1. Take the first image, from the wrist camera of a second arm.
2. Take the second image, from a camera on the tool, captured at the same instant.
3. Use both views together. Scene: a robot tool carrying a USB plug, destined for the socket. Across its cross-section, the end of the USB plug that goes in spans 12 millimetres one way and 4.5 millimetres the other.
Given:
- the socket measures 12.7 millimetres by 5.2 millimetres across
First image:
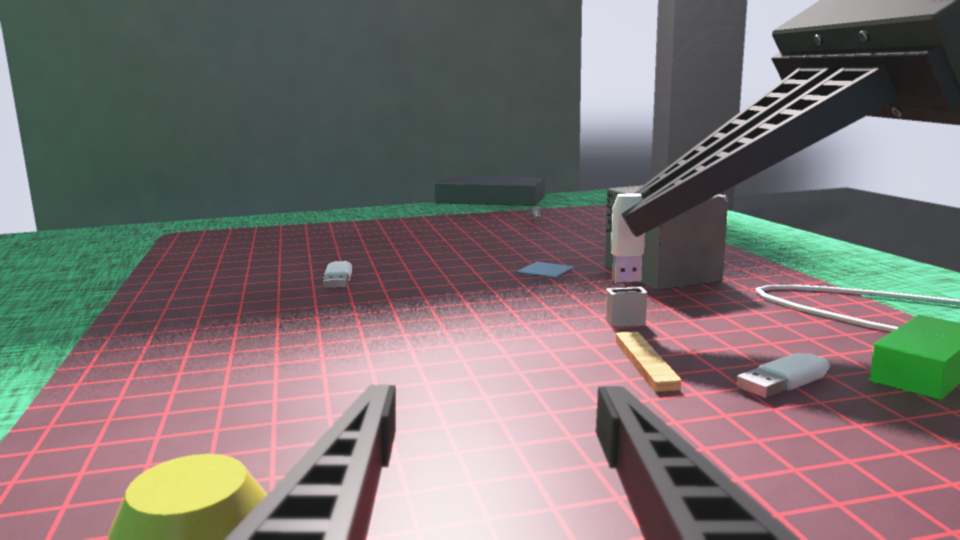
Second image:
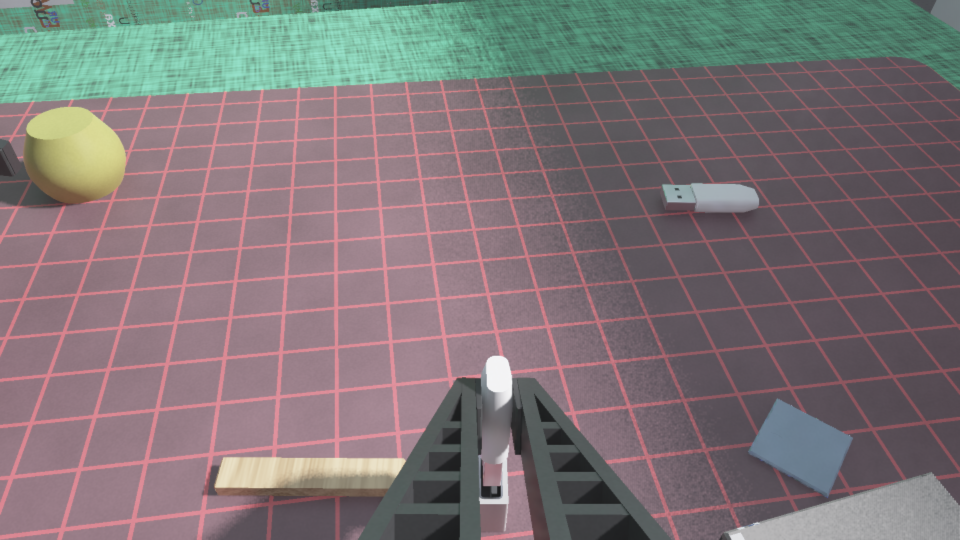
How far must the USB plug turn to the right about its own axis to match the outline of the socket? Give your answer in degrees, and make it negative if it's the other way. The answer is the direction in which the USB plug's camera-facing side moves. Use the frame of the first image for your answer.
0

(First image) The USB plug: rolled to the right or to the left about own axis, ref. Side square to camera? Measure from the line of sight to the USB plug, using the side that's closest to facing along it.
right

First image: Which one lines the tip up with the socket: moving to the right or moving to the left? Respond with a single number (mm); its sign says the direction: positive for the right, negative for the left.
0

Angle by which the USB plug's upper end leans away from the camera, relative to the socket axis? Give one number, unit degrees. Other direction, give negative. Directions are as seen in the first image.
0
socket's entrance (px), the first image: [626, 290]
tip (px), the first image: [626, 280]
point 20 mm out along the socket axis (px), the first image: [628, 246]
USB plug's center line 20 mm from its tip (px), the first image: [628, 236]
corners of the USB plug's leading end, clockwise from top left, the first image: [612, 279], [638, 278], [641, 281], [614, 282]
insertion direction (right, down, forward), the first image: [0.02, 0.97, 0.26]
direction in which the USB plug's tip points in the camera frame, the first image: [0.02, 0.97, 0.26]
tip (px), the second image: [491, 465]
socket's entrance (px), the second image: [490, 475]
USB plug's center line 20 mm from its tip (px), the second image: [494, 421]
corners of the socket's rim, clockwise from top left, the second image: [480, 453], [499, 453], [501, 497], [480, 497]
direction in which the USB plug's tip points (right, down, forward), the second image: [-0.03, 0.72, 0.69]
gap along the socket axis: 5 mm
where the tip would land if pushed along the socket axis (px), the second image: [490, 474]
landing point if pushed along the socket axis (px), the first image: [626, 290]
